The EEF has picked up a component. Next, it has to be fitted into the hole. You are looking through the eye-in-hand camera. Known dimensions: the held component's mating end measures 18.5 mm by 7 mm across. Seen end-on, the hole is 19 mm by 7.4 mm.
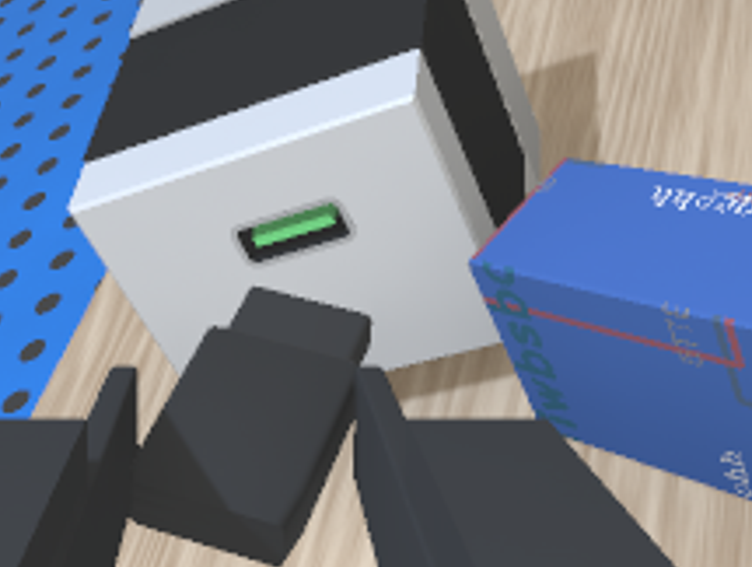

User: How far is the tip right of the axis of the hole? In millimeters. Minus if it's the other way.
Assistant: 5.0
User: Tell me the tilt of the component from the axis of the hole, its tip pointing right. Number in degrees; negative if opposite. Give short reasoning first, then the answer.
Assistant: Tip at (310, 316)
30 mm back along its center line: (234, 465)
If it were straight, that would be at (284, 468)
The difference has a component of 49.8 px left
At about 7.7 px/mm, that's 49.8 / 7.7 = 6.5 mm
Its tail end leans asin(6.5 / 30) = 13° that way, so its tip points right
So: 13
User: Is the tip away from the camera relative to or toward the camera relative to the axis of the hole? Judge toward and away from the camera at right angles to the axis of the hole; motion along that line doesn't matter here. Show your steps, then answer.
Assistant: Tip at (310, 316), hole at (292, 233)
Gap along the axis ≈ 36.6 mm
Pushed straight in, it lands at (335, 169)
Its miss has a component of 70.4 px toward the camera
Scale that way ≈ 4.88 px/mm
Offset = 70.4 / 4.88 = 14.4 mm
So: Toward
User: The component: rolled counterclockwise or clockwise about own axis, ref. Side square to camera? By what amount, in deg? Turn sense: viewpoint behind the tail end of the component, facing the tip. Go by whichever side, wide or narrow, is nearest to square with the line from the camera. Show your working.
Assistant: Across its tip, its midline runs from (250, 301) to (371, 332)
Square to the camera, that would run from (253, 287) to (367, 345)
So it's rolled about 18° counterclockwise
So: 18 degrees counterclockwise
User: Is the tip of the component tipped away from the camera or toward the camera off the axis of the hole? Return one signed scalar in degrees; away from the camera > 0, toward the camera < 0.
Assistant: -4
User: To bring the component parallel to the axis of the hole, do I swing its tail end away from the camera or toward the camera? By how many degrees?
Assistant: 4 degrees toward
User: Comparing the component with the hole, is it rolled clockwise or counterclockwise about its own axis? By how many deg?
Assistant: 26 degrees clockwise
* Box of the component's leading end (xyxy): [250, 283, 372, 349]
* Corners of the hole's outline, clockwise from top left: (234, 232), (334, 201), (352, 235), (252, 264)
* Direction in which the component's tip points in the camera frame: [0.36, -0.70, 0.61]
